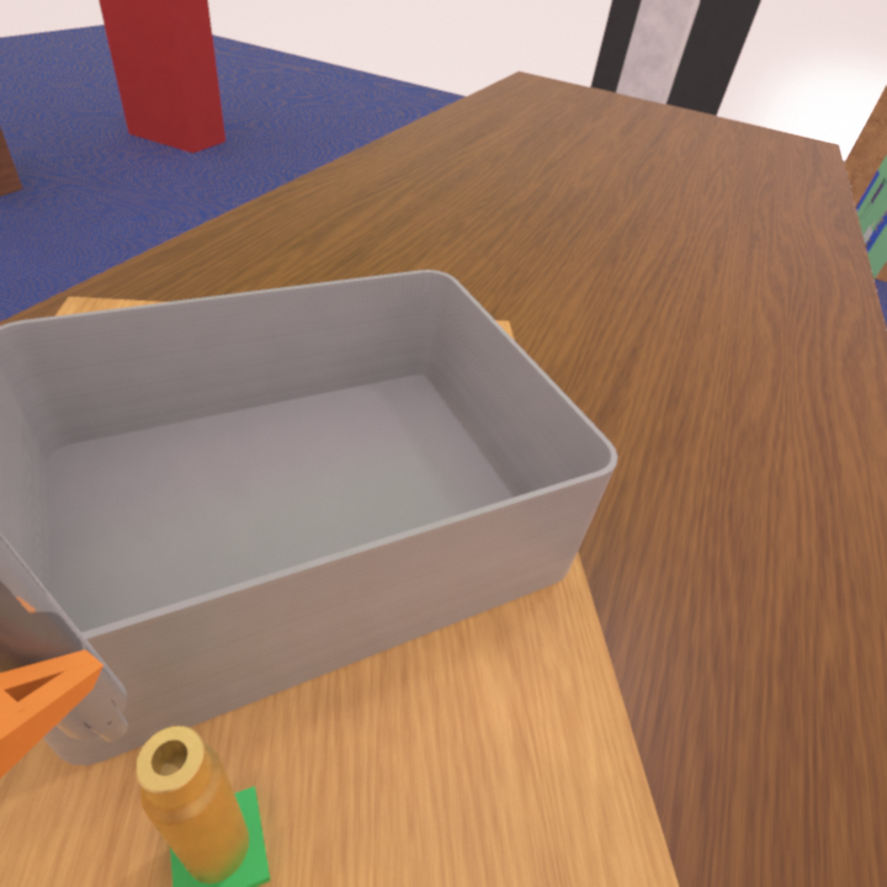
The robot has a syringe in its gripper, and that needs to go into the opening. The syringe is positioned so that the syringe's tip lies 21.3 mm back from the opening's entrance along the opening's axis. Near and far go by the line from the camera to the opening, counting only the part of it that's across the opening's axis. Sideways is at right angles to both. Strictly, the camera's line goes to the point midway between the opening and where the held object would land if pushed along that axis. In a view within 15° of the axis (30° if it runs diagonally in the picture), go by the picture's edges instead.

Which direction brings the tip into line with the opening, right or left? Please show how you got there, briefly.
Tip at (115, 729), opening at (169, 757)
Gap along the axis ≈ 21.3 mm
Pushed straight in, it lands at (139, 766)
Its miss has a component of 30.8 px left
Scale that way ≈ 5.33 px/mm
Offset = 30.8 / 5.33 = 5.8 mm
So: Right
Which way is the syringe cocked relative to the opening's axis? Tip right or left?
Right
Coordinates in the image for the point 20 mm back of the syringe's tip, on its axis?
(79, 691)
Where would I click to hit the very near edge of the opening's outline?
(177, 771)
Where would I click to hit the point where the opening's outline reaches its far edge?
(161, 744)
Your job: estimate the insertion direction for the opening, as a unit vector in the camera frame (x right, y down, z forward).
[-0.11, 0.73, 0.68]
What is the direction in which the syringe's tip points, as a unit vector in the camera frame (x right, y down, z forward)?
[-0.08, 0.68, 0.72]
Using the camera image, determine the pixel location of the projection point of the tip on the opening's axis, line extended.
(149, 719)
